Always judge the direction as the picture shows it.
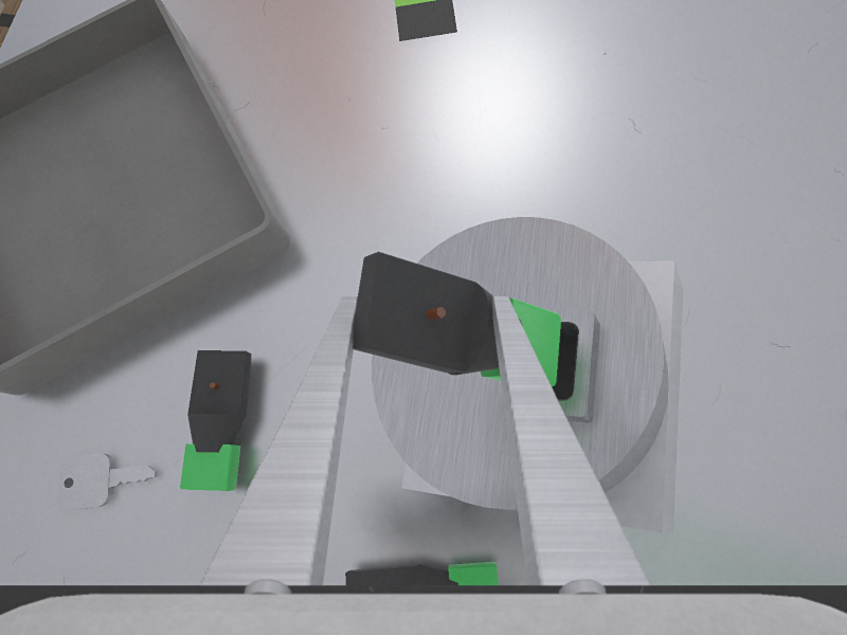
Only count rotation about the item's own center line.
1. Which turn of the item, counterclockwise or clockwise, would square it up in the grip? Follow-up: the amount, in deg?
counterclockwise, 13 deg
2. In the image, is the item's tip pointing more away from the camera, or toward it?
away
